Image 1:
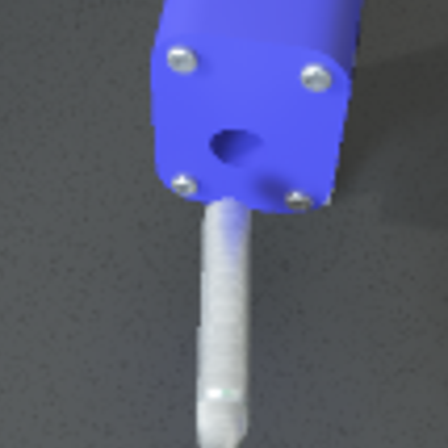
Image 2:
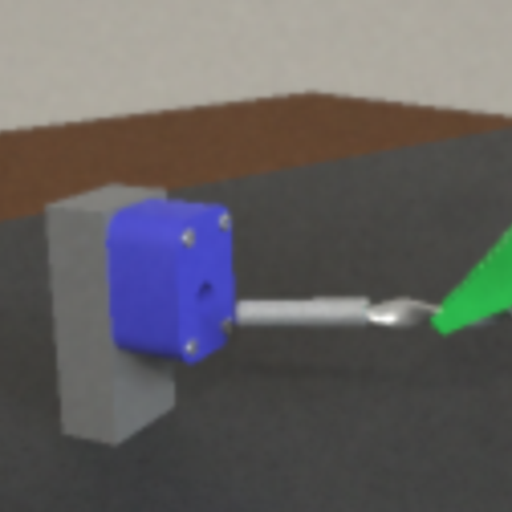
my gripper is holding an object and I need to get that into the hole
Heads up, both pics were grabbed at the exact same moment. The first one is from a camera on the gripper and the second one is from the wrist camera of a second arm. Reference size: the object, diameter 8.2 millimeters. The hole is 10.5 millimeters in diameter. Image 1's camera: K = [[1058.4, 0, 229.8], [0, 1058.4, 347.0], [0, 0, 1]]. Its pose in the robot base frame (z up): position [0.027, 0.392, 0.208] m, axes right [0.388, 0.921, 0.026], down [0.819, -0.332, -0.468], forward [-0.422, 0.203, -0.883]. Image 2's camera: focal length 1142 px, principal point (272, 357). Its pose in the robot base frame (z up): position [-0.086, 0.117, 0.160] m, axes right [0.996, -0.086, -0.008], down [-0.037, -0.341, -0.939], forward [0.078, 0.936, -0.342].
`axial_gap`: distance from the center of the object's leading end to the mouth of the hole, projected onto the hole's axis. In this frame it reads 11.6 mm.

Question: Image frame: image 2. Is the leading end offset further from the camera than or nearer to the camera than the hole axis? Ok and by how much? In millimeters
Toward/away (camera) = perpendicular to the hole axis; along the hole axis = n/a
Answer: further, 1 mm
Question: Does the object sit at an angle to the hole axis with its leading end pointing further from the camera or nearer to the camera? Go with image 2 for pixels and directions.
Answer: nearer
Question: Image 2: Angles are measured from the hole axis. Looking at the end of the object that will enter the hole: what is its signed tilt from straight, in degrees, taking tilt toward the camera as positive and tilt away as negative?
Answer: 5°
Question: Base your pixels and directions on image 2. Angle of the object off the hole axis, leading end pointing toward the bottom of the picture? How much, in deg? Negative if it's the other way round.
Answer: 8
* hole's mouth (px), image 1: (239, 148)
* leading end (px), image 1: (228, 211)
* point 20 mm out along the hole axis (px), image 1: (221, 242)
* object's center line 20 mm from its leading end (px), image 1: (225, 305)
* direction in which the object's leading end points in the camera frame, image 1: [0.02, -0.83, 0.56]
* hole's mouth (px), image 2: (205, 299)
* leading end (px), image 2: (239, 314)
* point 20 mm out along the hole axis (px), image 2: (264, 308)
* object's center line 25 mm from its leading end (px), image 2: (320, 313)
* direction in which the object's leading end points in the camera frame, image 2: [-0.94, -0.01, 0.34]
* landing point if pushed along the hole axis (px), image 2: (205, 309)
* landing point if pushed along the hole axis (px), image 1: (238, 159)
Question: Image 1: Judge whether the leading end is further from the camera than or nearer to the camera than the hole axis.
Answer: further
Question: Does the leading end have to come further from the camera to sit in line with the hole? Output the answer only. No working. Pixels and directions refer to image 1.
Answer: no
